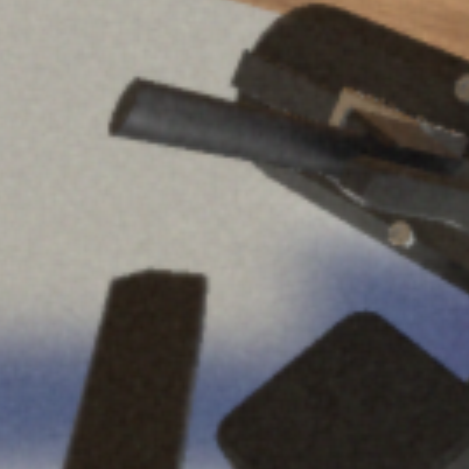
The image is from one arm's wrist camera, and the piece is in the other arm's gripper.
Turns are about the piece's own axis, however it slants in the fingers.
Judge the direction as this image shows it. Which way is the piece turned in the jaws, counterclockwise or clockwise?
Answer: clockwise
